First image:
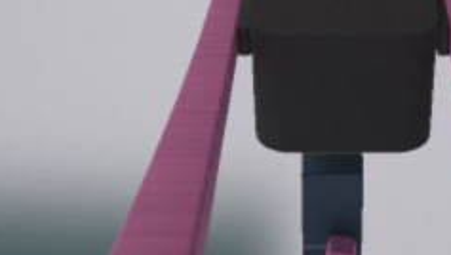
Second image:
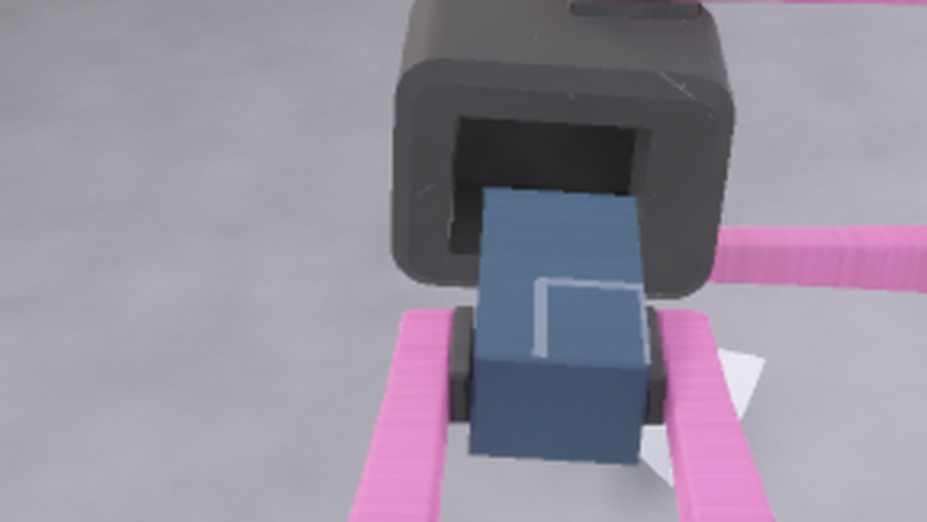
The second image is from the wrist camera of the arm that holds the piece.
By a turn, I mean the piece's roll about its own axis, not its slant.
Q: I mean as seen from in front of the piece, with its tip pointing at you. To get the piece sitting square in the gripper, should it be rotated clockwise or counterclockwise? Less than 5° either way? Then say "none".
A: none
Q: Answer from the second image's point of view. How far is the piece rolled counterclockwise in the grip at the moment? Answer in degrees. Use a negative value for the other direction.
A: -4
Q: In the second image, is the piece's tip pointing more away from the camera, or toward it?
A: Away
